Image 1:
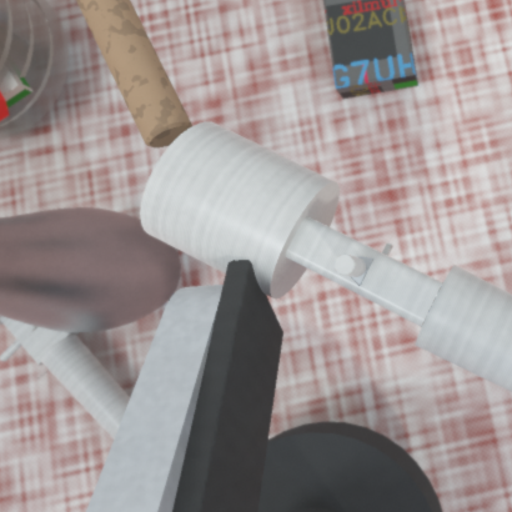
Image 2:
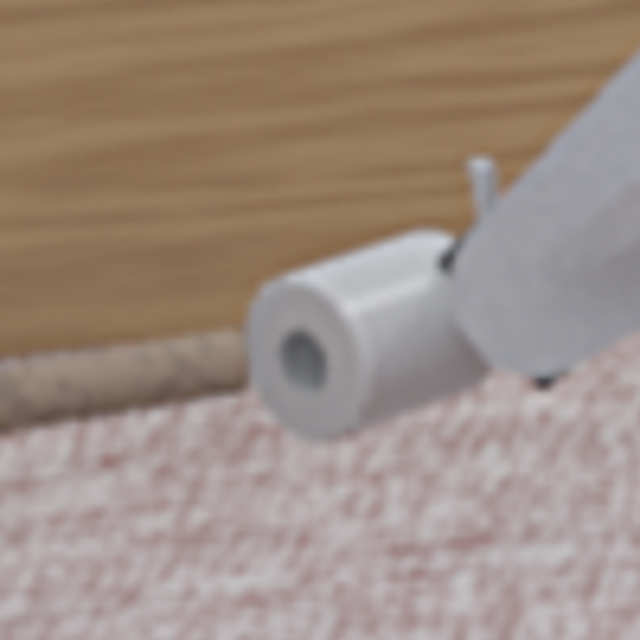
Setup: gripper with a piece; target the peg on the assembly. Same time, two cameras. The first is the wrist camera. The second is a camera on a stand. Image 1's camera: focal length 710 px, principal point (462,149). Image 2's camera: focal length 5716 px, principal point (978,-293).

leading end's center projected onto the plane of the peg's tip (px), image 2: (248,371)
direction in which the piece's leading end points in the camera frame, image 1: [-0.90, -0.42, 0.12]
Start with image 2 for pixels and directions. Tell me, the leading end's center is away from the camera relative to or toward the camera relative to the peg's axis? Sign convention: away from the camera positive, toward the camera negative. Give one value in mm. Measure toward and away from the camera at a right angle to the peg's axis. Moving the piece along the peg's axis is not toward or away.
-0.8
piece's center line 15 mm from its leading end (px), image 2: (438,315)
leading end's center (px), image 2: (303,362)
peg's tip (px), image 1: (170,137)
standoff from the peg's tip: 4.3 mm
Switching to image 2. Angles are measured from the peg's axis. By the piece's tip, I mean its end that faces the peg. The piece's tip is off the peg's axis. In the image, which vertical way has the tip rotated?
Down
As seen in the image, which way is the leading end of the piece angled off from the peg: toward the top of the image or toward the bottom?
bottom
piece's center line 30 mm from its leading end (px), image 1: (434,304)
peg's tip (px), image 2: (245,360)
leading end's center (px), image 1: (182,177)
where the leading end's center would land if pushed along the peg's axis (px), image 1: (165,142)
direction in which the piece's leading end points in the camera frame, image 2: [-0.62, 0.16, -0.77]
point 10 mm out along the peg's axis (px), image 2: (372,339)
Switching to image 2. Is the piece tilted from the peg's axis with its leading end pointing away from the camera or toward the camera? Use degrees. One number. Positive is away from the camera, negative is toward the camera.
-34
